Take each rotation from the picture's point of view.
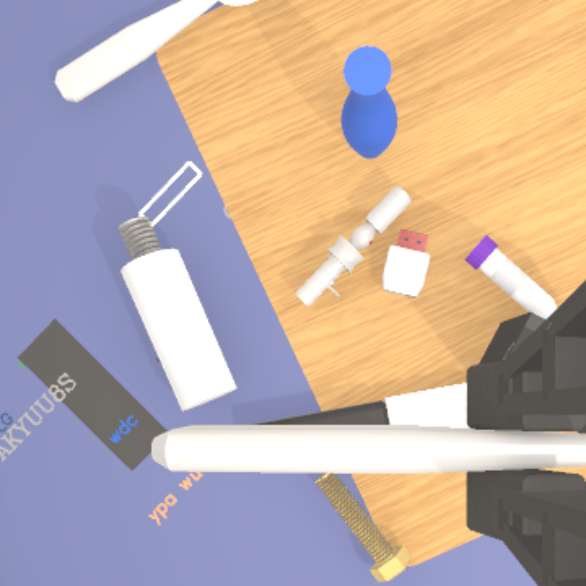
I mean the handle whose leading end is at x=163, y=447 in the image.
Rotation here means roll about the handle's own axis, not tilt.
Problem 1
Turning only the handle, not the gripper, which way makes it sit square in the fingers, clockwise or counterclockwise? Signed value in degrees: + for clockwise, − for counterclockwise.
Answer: 4

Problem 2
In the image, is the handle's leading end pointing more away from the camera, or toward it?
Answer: away
